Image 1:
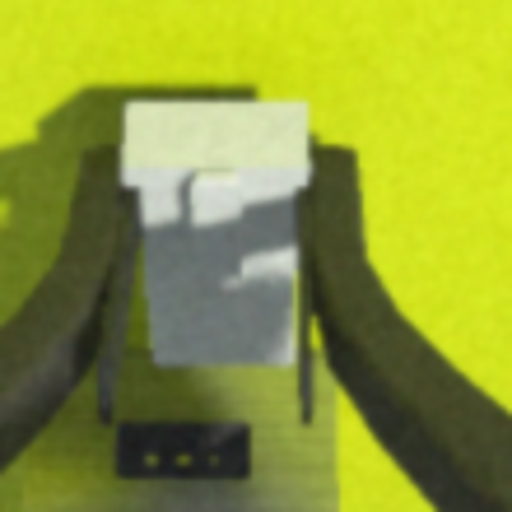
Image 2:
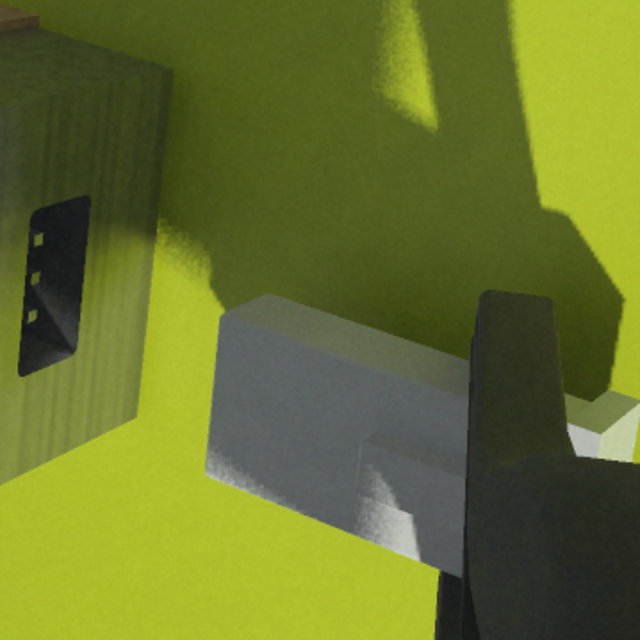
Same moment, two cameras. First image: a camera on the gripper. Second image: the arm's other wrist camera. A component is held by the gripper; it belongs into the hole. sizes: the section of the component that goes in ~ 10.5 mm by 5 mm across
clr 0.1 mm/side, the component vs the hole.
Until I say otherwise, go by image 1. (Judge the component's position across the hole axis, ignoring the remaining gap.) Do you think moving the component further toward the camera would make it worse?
No

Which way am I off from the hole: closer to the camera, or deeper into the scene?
Deeper into the scene.

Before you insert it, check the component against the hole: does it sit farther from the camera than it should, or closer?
Farther

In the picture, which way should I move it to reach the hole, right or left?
left
